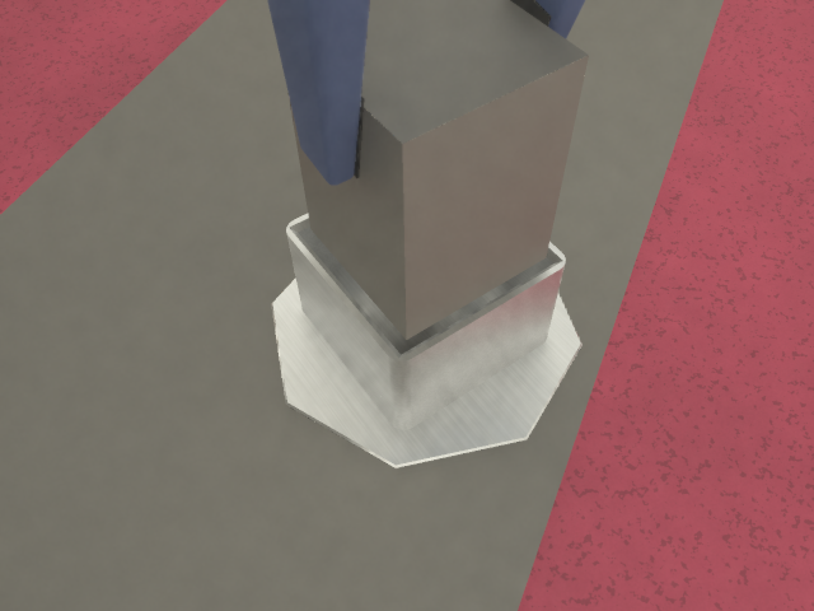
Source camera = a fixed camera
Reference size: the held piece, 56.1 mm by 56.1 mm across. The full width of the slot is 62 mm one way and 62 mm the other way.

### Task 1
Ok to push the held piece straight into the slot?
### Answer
Yes. It's lined up and straight, so slide it straight in.
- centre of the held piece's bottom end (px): (426, 243)
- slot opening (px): (423, 243)
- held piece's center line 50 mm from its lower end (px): (428, 123)
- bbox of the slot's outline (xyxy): [297, 156, 554, 351]
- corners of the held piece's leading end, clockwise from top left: (310, 229), (443, 163), (546, 257), (406, 340)
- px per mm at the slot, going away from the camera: 2.2
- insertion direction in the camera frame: [0.00, 0.60, 0.80]
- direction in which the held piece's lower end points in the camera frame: [0.00, 0.60, 0.80]
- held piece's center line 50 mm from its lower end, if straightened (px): (428, 123)
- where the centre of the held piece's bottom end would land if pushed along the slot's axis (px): (426, 246)
